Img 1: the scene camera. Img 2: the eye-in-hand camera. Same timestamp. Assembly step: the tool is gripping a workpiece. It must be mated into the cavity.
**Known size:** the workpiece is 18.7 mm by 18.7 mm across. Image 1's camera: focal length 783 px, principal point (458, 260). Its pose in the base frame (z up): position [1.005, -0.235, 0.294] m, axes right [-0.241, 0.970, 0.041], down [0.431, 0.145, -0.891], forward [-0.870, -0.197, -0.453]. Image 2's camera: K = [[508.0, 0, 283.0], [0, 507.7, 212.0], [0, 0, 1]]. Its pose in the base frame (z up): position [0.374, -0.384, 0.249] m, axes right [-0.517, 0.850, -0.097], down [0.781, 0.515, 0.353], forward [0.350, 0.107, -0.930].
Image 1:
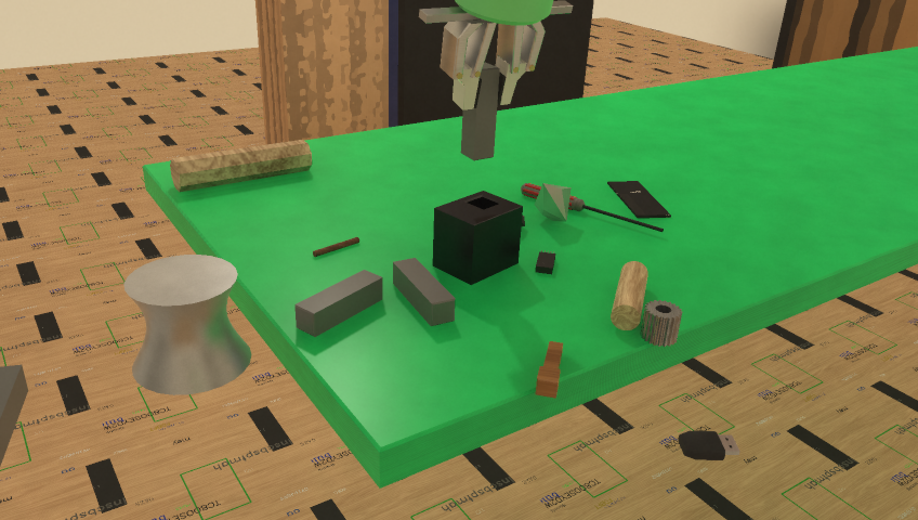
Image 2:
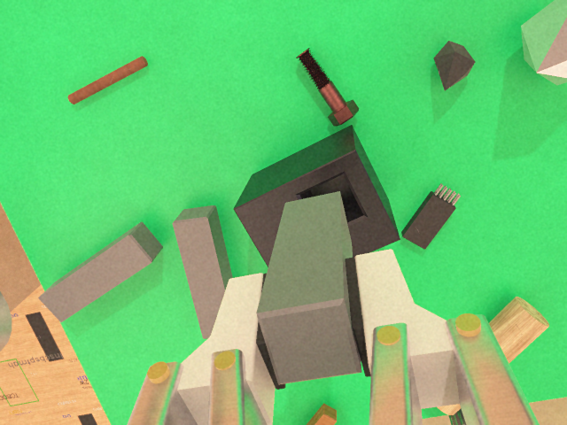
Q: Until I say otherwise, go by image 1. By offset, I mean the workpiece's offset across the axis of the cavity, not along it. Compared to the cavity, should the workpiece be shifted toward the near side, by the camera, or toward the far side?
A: Toward the near side, 5.6 mm.
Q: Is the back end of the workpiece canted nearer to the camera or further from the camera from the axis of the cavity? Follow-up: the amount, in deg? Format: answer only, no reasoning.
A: Nearer, 0.1°
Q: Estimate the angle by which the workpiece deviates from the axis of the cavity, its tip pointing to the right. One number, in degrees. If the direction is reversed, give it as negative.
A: -0.3
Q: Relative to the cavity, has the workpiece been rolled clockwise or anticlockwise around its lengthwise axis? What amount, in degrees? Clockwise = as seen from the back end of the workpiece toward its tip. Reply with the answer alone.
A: Clockwise, 14.0°
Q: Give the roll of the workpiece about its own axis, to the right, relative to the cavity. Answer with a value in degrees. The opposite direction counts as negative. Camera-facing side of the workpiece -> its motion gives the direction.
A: -14.0
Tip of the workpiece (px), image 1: (477, 155)
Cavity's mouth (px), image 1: (482, 201)
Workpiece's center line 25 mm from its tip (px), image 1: (478, 125)
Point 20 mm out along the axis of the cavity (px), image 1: (484, 178)
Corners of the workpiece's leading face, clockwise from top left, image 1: (462, 154), (480, 151), (491, 157), (473, 160)
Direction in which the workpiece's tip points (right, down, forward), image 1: [-0.05, 0.89, 0.45]
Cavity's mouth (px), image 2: (331, 206)
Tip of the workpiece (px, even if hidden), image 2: (318, 221)
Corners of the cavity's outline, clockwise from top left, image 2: (299, 195), (343, 175), (364, 216), (321, 235)
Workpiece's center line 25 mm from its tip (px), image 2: (316, 253)
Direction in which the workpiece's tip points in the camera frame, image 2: [0.09, -0.36, 0.93]
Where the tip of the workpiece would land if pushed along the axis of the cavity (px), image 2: (321, 188)
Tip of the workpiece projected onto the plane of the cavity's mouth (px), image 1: (474, 198)
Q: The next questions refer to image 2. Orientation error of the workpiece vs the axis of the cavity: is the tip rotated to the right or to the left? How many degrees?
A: Left, 0.2°
